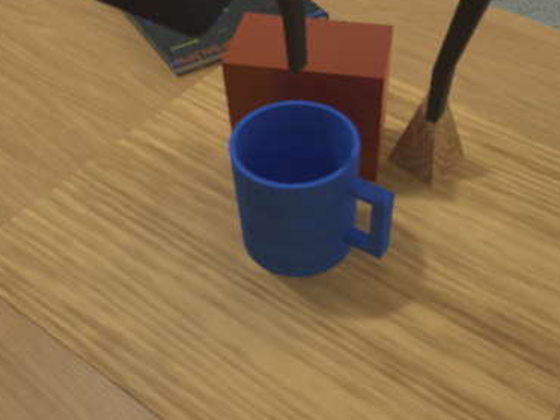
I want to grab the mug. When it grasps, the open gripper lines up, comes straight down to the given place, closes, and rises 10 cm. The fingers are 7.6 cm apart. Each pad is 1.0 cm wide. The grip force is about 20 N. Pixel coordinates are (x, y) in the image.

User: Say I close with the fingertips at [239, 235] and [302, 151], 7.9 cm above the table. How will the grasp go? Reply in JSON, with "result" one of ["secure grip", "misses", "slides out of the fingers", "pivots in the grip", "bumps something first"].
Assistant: {"result": "secure grip"}
